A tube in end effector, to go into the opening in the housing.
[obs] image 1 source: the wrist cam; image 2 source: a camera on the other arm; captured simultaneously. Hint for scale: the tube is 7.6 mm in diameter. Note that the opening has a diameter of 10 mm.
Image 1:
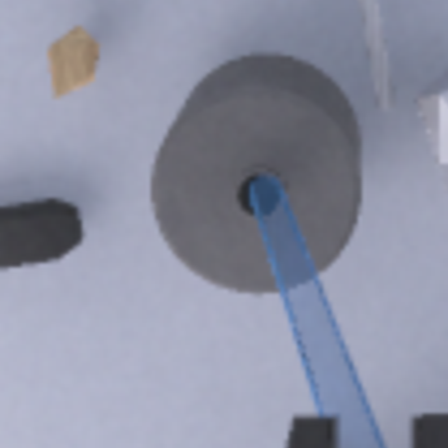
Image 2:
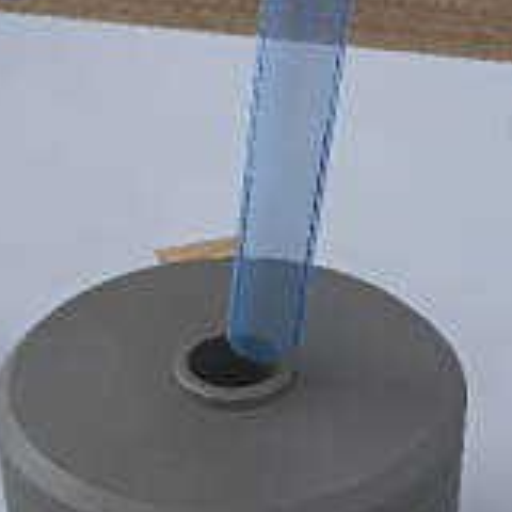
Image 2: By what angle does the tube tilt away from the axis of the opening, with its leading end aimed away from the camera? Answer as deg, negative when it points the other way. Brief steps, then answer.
If it were straight, the tube would be seen about 57° from end-on
It's seen about 46° from end-on
Its rear end leans 57 - 46 = 11° toward the camera, so its leading end points away from the camera
=> 11
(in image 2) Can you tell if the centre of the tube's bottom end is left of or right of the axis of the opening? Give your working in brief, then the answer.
Leading end at (264, 336), opening at (234, 360)
Gap along the axis ≈ 3.1 mm
Pushed straight in, it lands at (264, 361)
Its miss has a component of 29.8 px right
Scale that way ≈ 9.7 px/mm
Offset = 29.8 / 9.7 = 3.1 mm
=> right
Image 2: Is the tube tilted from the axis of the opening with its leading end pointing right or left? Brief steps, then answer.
Leading end at (264, 336)
30 mm back along its center line: (295, 92)
If it were straight, that would be at (259, 57)
The difference has a component of 34.1 px right
At about 11.25 px/mm, that's 34.1 / 11.25 = 3.0 mm
Its rear end leans asin(3.0 / 30) = 6° that way, so its leading end points left
=> left
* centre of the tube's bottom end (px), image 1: (265, 190)
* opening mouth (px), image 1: (258, 195)
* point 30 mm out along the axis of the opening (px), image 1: (244, 251)
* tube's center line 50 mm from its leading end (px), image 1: (301, 291)
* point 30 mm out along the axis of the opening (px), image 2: (226, 88)
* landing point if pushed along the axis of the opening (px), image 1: (266, 185)
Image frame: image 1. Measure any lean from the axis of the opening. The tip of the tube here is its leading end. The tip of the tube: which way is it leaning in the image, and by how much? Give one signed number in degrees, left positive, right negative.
12°
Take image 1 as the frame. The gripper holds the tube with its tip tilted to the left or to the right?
The tip is tilted to the left.
